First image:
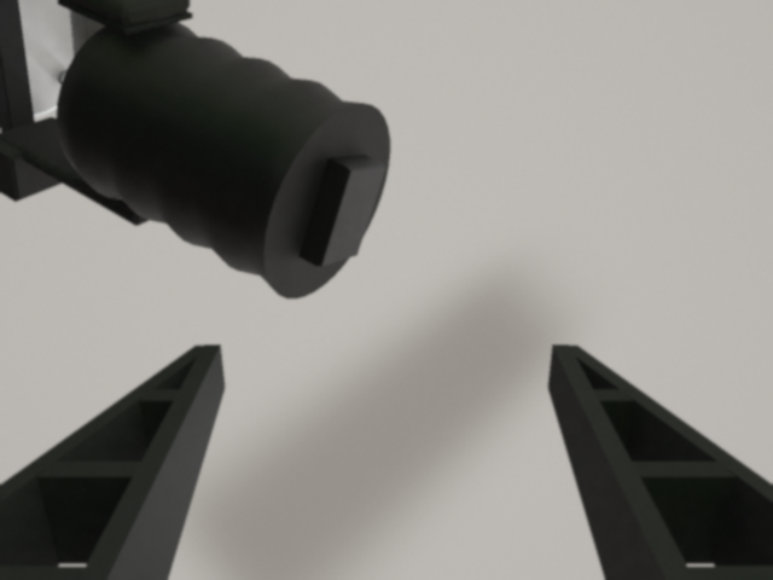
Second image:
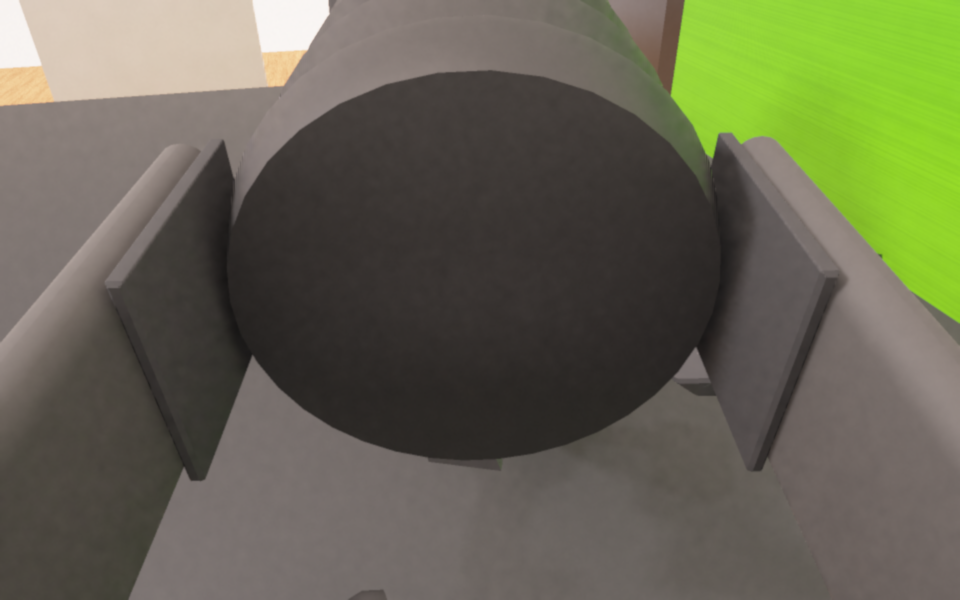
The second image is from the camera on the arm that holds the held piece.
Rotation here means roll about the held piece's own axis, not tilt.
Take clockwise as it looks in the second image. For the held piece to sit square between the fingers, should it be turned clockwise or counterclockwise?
clockwise
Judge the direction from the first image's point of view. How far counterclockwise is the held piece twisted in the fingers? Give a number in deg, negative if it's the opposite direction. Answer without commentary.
-16.6
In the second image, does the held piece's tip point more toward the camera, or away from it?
away
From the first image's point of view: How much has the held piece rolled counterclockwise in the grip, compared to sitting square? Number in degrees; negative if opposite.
-16.6
